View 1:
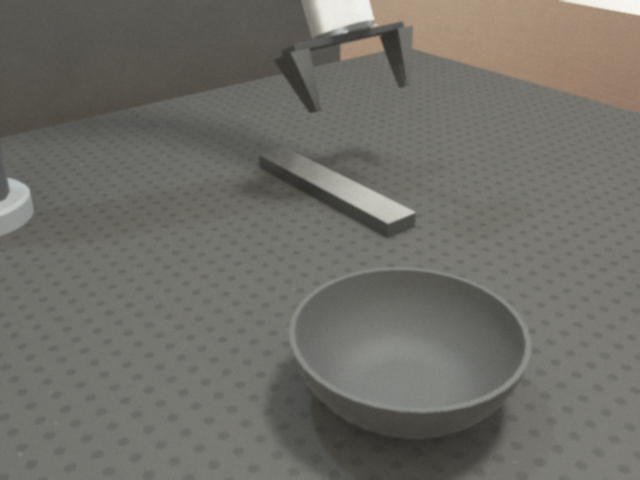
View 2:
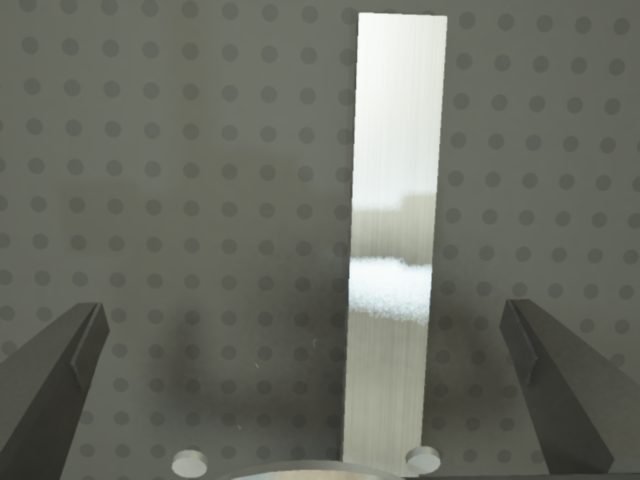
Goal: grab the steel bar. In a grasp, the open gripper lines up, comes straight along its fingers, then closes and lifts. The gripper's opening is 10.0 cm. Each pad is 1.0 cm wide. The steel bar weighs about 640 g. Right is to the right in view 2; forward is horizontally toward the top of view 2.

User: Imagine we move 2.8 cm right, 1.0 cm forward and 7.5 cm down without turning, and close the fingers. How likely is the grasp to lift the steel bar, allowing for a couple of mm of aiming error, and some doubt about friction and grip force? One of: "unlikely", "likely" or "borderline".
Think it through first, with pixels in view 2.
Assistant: Open fingertips: [249, 232] and [508, 230]
Their height above the table: 1.0 cm
Way in: clear.
The fingers overlap it by 0.6 cm from their tips.
Width at the pads: 3.0 cm
Once gripped, the pads press on it head-on.
Weight: about 640 g
Center of mass: [388, 265]
The pads can hold that.
Answer: likely

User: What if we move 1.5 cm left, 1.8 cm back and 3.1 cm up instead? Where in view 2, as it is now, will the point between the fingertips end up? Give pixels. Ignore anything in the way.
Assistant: [231, 446]

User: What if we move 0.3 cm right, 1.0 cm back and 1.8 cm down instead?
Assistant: [317, 330]

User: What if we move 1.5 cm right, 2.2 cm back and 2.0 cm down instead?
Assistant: [358, 364]

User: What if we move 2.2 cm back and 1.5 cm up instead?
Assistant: [306, 423]

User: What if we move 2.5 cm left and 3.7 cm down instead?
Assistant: [227, 280]

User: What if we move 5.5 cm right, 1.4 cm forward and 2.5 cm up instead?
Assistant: [573, 282]

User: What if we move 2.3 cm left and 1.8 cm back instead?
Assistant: [215, 384]

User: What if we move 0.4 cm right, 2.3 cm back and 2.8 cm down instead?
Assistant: [318, 357]
